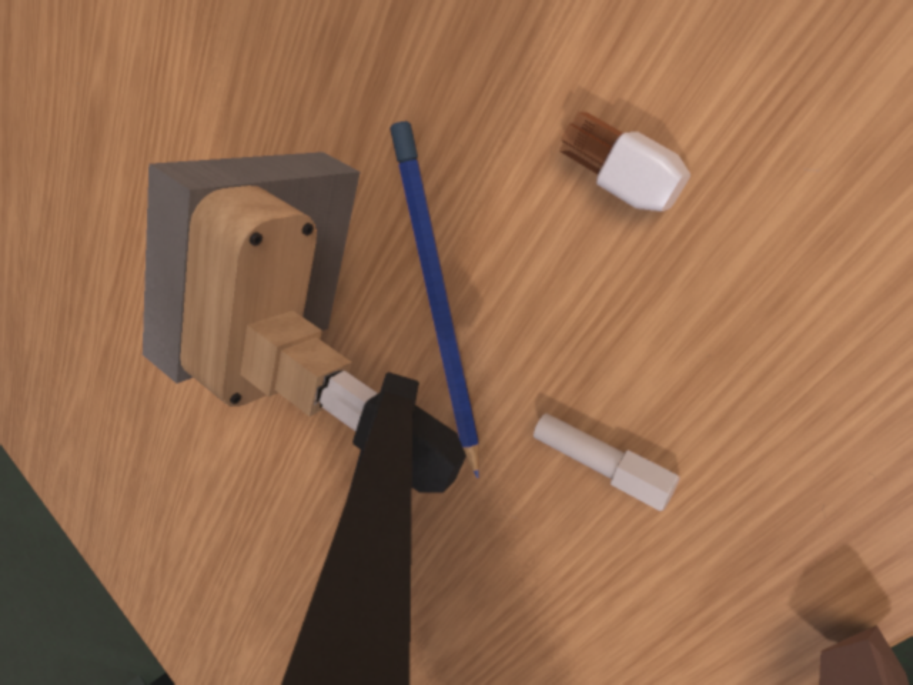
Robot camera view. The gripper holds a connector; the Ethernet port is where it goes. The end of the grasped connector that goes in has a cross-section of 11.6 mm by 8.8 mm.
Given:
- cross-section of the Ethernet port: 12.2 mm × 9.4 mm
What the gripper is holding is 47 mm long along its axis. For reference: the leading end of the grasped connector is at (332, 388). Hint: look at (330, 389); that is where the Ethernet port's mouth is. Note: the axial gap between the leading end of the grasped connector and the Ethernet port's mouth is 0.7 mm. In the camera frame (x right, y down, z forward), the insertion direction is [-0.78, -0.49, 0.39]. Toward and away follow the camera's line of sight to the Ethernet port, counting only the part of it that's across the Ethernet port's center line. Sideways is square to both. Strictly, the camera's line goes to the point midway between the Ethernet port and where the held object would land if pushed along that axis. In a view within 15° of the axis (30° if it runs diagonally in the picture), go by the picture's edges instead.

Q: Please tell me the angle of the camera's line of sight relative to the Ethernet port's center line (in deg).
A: 60.0

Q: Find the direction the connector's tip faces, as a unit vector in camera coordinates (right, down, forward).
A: [-0.81, -0.51, 0.30]

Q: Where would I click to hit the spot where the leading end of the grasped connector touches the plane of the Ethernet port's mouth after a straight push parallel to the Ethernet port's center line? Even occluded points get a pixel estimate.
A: (331, 387)

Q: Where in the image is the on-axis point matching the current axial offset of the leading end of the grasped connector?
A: (332, 390)

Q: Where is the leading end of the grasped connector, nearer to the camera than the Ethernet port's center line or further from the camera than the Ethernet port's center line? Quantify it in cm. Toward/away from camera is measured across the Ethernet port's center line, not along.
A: 0.04 cm nearer

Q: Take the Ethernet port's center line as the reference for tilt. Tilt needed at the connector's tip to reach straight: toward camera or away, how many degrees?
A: Away, 5.8°
